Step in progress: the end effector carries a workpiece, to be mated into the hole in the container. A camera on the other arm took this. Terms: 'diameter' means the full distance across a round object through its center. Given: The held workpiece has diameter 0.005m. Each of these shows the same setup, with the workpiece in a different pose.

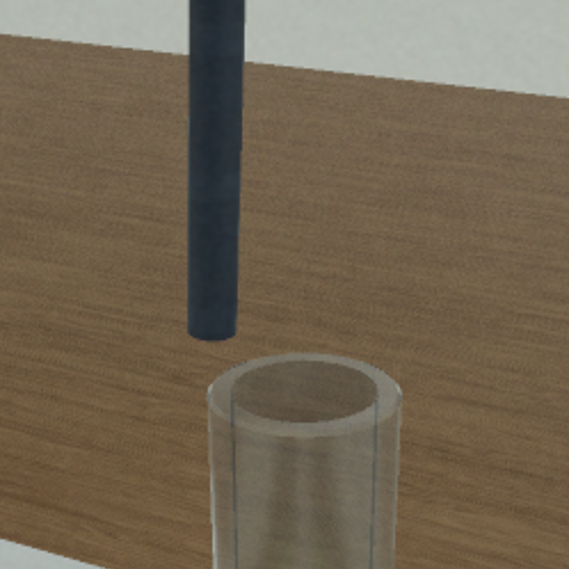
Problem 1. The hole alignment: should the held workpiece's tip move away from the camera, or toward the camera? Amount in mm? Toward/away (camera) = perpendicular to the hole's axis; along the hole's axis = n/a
toward, 4 mm

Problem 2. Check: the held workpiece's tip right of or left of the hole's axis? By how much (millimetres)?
left, 9 mm

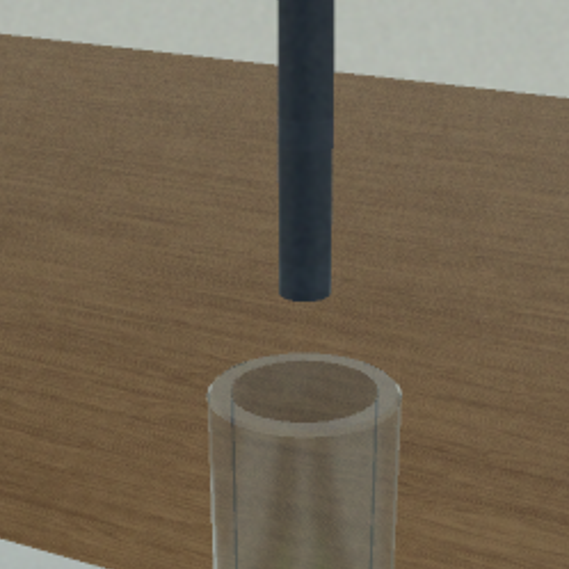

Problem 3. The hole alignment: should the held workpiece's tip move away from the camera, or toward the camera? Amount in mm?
0 mm

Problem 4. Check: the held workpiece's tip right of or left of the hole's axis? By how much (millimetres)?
0 mm

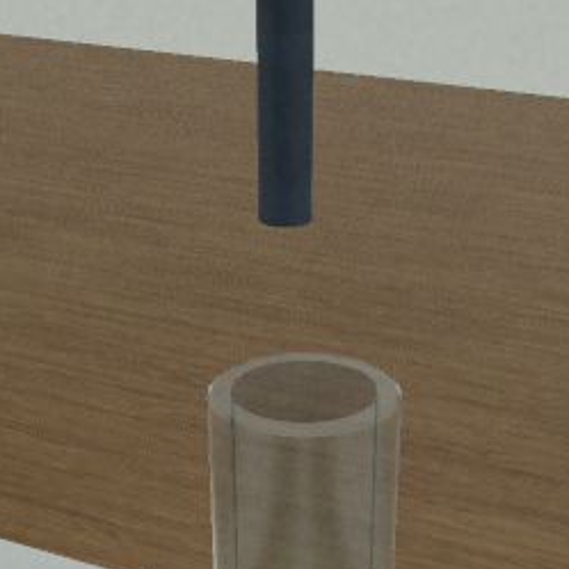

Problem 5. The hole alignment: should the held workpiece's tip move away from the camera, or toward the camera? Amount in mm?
away, 1 mm

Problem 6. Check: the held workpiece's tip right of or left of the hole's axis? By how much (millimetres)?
left, 2 mm
